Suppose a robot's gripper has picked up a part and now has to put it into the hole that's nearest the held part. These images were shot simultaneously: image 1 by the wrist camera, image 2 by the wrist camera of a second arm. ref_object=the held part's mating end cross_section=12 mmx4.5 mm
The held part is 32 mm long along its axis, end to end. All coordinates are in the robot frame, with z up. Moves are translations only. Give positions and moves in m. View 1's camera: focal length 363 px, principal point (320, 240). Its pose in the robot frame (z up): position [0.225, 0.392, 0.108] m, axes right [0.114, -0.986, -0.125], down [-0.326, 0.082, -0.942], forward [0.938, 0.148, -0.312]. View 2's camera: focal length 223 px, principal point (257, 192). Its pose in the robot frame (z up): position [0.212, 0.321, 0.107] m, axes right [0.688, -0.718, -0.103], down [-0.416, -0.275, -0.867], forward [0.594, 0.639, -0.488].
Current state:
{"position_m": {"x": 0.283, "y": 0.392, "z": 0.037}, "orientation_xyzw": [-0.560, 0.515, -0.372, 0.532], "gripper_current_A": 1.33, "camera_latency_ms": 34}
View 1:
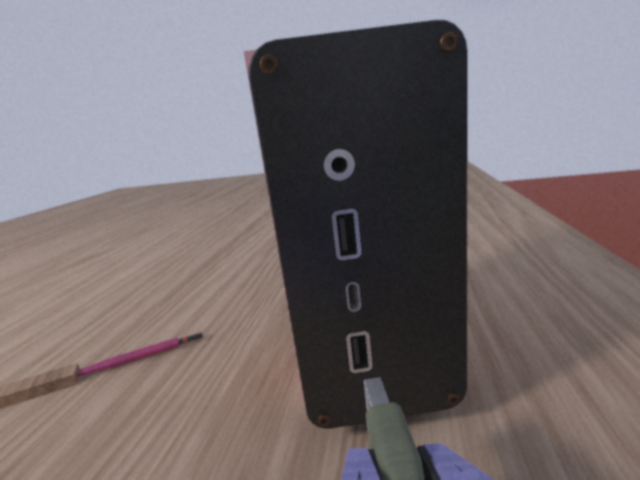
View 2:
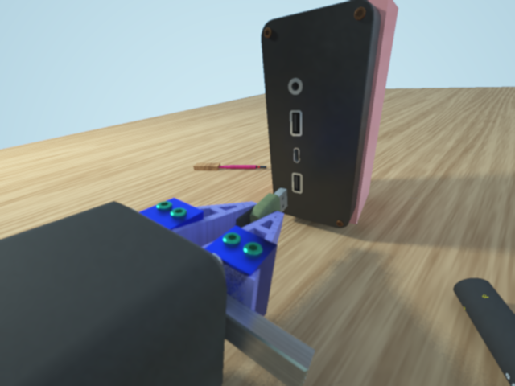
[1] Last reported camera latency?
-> 34 ms
